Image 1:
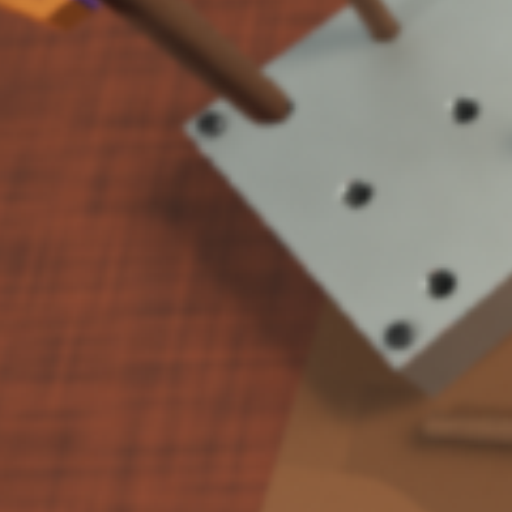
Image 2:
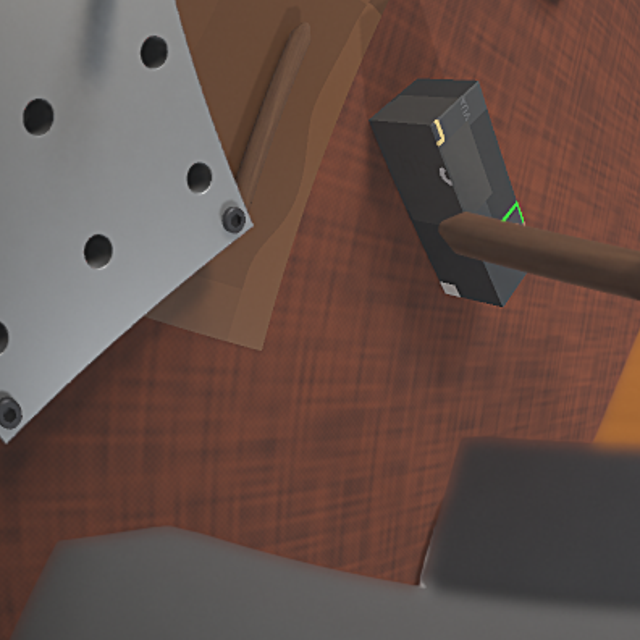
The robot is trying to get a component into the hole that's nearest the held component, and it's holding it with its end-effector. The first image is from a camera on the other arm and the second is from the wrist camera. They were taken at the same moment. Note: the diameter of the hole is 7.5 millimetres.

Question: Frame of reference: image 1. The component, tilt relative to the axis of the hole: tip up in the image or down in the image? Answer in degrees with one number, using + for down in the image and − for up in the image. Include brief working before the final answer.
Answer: Tip at (280,117)
30 mm back along its center line: (167,21)
If it were straight, that would be at (180,10)
The difference has a component of 10.7 px down in the image
At about 6.37 px/mm, that's 10.7 / 6.37 = 1.7 mm
Its back end leans asin(1.7 / 30) = 3° that way, so its tip points up in the image
So: -3

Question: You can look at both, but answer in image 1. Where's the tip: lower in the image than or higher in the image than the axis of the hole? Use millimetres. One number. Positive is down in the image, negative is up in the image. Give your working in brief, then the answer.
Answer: Tip at (280,117), hole at (439,283)
Gap along the axis ≈ 81.3 mm
Pushed straight in, it lands at (441,288)
Its miss has a component of 4.9 px down in the image
Scale that way ≈ 4.06 px/mm
Offset = 4.9 / 4.06 = 1.2 mm
So: 1.2

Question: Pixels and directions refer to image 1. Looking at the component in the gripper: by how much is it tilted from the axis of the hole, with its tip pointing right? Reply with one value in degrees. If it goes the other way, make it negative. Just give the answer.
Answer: 3
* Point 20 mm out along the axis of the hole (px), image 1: (409,251)
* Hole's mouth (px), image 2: (199,178)
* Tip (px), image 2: (443,227)
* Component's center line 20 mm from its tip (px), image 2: (543,253)
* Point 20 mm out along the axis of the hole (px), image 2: (240,187)
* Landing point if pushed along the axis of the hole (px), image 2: (204,177)
